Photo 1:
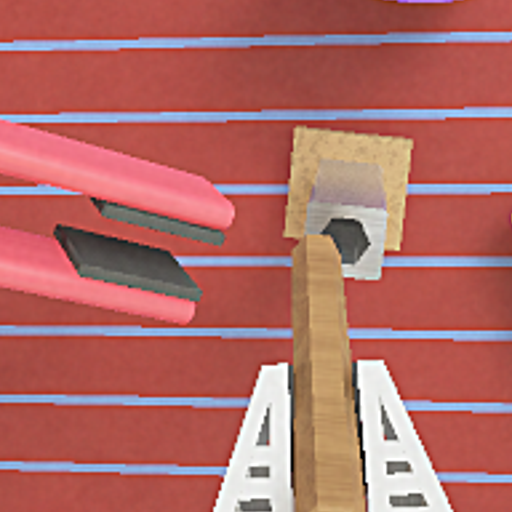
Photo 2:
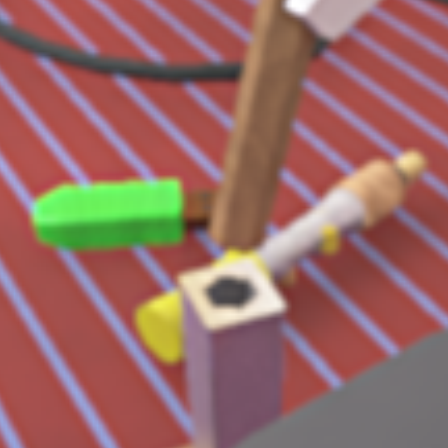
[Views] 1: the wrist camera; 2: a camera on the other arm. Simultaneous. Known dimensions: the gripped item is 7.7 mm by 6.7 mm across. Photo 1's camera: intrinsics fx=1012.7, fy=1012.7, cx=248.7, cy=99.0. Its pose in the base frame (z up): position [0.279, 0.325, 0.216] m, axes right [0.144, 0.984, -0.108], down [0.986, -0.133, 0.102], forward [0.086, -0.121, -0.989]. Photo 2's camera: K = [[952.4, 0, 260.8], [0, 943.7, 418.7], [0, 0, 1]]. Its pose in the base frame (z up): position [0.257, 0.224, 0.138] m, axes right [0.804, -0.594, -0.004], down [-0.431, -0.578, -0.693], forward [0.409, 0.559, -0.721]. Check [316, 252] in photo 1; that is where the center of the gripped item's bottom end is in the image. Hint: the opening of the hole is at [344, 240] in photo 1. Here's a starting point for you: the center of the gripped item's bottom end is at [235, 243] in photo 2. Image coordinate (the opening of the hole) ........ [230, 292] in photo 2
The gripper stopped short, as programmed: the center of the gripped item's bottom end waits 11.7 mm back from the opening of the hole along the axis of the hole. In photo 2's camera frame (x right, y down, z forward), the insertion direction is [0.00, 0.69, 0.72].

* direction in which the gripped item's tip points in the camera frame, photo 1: [0.03, -0.39, 0.92]

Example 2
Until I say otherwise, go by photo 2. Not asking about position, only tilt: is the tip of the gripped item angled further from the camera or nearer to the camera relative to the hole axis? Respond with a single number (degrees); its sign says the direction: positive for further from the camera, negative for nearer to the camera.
-12

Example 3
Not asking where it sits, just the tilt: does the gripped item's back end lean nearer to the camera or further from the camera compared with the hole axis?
further
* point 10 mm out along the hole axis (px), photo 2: [228, 236]
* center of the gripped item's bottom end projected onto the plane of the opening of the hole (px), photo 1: [319, 234]

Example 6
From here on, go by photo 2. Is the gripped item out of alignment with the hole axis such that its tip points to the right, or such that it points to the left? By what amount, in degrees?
left, 14°

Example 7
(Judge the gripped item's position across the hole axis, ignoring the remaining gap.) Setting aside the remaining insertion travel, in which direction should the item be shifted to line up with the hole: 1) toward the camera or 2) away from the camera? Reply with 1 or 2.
2

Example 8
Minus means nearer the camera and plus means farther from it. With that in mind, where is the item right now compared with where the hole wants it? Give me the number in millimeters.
-4.2 mm

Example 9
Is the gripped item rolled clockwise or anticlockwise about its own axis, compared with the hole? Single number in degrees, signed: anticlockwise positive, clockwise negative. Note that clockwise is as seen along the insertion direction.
-1

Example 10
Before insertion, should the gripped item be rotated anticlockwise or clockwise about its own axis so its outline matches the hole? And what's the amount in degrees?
anticlockwise, 1°
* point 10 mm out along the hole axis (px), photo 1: [343, 256]
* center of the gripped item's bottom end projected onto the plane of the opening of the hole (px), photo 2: [237, 309]
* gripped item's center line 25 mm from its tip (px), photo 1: [321, 351]
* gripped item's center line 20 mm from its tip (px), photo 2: [268, 100]

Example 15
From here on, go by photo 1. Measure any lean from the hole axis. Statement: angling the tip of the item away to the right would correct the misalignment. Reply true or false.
true

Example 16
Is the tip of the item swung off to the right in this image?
No.

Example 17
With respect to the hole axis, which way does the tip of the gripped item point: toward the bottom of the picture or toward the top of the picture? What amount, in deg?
up, 17°

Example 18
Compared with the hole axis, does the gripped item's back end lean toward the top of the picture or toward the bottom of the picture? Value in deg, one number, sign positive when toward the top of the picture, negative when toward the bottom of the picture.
-17

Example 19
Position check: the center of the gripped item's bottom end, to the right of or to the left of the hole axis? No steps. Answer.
left

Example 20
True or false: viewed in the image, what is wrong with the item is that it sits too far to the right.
False
